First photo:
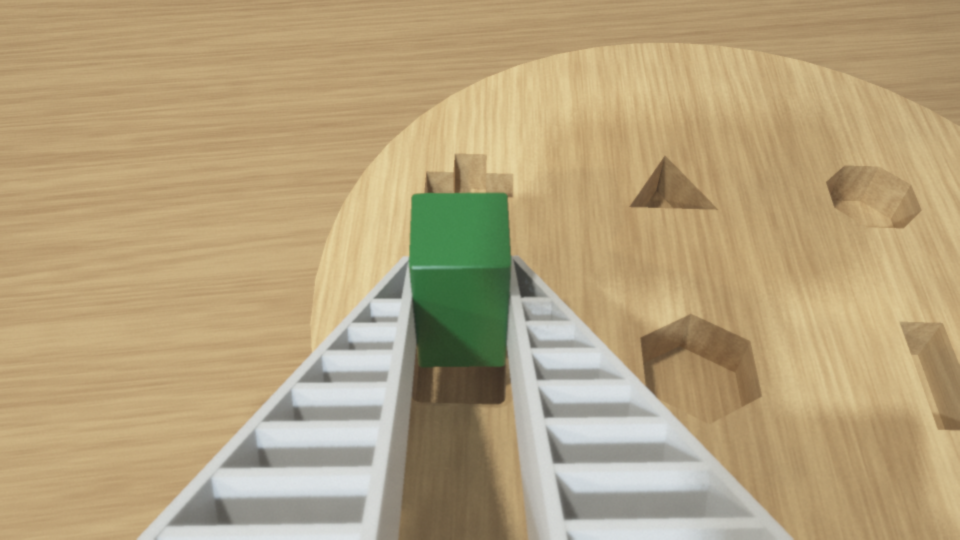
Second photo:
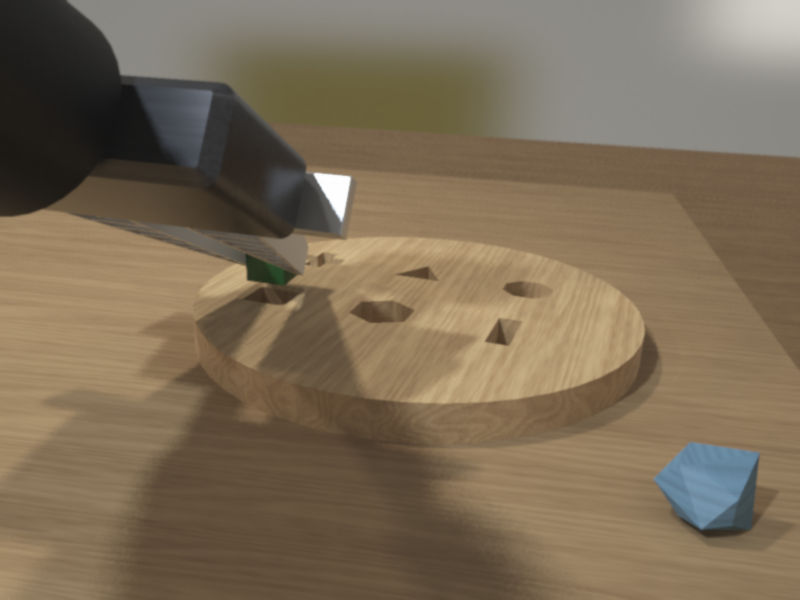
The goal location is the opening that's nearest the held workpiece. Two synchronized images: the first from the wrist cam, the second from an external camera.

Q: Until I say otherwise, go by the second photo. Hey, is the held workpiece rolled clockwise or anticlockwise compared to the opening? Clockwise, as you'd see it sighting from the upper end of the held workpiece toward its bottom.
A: Anticlockwise

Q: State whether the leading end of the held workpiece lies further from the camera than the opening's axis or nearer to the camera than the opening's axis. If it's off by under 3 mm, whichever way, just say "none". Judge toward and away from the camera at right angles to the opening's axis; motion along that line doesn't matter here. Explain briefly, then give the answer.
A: The second photo: bottom at (274, 276), opening at (271, 293)
The first photo: bottom at (461, 331), opening at (460, 358)
Let g be the gap along the axis, d the offset away from the second photo's camera, and s the offset to the right in the second photo
s ≈ 1.4 mm
In the second photo it looks 7.1 mm out along the axis: 0.94 g + 0.35 d = 7.1
In the first photo it looks 5.8 mm out along the axis: 0.54 g + 0.76 d + 0.35 s = 5.8
Solving: g = 6.7 mm, d = 2.2 mm
Final answer: none

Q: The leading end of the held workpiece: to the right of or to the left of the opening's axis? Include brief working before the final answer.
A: Bottom at (274, 276), opening at (271, 293)
Gap along the axis ≈ 6.8 mm
Pushed straight in, it lands at (274, 291)
Its miss has a component of 3.4 px to the right
Scale that way ≈ 2.33 px/mm
Offset = 3.4 / 2.33 = 1.5 mm
Final answer: Right

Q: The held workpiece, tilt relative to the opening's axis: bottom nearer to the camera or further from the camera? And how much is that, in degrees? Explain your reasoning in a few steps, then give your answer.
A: If it were straight, the held workpiece would be seen about 71° from end-on
It's seen about 70° from end-on
Its upper end leans 71 - 70 = 1° nearer to the camera, so its bottom points further from the camera
Final answer: 1° further
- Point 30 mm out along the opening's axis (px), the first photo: (459, 271)
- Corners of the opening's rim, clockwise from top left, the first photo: (417, 319), (506, 322), (506, 400), (409, 397)
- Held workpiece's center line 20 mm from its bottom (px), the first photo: (460, 272)
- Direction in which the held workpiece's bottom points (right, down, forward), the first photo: [-0.01, 0.62, 0.79]
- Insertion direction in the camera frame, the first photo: [-0.01, 0.63, 0.78]
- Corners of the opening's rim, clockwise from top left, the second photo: (239, 297), (261, 282), (302, 289), (281, 304)
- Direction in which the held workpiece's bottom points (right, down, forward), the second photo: [-0.03, 0.93, 0.36]
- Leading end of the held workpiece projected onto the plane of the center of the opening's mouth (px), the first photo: (462, 349)
